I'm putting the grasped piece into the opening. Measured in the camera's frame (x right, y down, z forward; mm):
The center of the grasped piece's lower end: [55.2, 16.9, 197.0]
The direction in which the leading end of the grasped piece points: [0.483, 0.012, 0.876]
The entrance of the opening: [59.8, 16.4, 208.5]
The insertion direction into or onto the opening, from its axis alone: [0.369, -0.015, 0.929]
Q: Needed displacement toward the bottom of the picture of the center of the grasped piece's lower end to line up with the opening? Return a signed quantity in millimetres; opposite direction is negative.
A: 0

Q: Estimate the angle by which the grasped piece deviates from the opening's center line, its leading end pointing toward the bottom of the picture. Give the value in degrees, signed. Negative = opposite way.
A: 1

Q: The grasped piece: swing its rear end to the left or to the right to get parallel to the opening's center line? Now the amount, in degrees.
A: Right, 7°
